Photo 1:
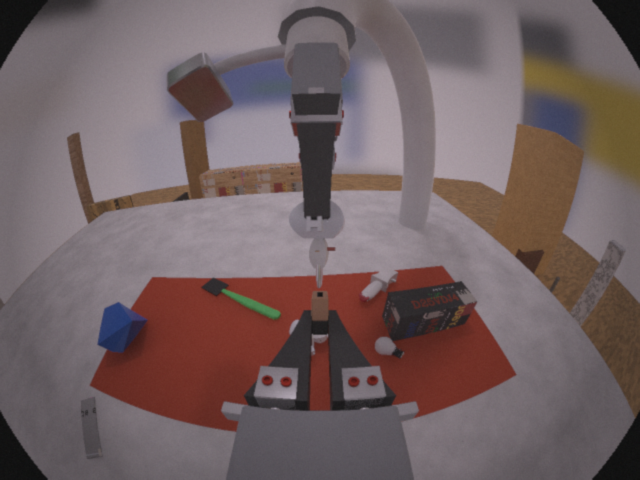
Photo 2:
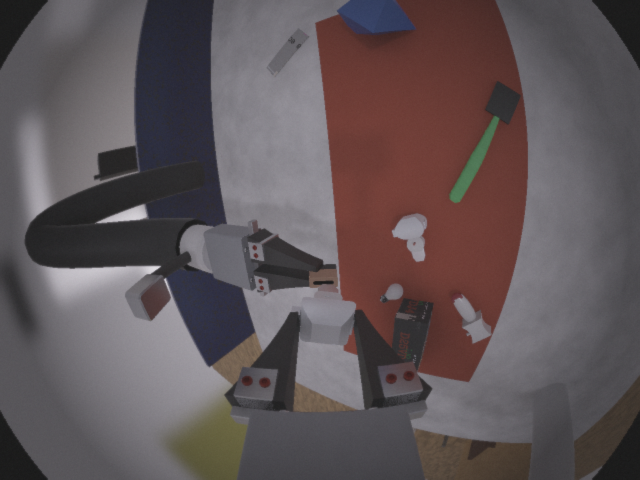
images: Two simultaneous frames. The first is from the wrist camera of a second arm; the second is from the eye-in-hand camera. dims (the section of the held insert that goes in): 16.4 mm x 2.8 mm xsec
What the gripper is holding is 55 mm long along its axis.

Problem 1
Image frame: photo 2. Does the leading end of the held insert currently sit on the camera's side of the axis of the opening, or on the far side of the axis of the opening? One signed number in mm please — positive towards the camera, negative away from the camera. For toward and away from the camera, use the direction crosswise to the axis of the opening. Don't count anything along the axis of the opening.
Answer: 0.3
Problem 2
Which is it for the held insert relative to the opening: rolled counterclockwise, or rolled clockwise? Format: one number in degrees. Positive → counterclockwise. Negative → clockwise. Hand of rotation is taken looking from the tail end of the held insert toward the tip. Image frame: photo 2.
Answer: -7
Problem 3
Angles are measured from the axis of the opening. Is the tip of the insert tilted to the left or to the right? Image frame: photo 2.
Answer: The tip is tilted to the right.
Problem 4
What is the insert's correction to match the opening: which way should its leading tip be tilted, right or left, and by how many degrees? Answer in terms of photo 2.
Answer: Left, 4 degrees
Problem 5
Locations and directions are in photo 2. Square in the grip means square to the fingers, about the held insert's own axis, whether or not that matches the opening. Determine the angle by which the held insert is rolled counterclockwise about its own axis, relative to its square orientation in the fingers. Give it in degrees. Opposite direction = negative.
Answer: -7
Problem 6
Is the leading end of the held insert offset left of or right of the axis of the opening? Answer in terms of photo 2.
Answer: Right
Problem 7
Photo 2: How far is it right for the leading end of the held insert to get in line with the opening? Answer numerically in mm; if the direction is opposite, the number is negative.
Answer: -4.0
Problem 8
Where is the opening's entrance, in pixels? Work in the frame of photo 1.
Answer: (319,294)
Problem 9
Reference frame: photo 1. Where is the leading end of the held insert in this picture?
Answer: (319,286)
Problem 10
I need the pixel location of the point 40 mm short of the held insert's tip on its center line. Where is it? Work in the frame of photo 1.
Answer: (319,225)
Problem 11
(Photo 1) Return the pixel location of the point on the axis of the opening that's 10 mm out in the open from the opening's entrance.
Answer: (319,279)
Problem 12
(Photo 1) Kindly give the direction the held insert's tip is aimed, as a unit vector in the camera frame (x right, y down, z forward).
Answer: [0.00, 1.00, 0.02]
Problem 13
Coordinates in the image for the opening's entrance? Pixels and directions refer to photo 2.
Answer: (323,282)
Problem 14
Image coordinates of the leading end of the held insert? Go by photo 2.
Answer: (328,285)
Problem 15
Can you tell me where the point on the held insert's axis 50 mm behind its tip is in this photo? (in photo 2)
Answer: (325,328)
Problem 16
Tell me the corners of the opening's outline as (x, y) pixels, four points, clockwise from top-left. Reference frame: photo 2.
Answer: (313,281), (333,280), (333,284), (313,284)
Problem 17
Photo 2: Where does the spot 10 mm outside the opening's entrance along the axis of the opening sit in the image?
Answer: (323,289)
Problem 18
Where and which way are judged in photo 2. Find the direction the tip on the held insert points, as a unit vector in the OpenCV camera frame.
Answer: [0.07, -0.37, 0.92]
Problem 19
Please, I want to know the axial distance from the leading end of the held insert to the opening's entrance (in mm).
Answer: 4.5 mm
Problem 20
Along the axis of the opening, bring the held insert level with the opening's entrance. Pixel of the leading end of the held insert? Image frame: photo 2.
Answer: (328,282)
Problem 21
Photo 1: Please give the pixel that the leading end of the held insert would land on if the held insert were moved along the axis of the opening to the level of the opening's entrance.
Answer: (319,293)
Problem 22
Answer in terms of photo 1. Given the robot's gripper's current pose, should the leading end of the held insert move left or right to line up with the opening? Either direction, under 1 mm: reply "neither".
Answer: neither
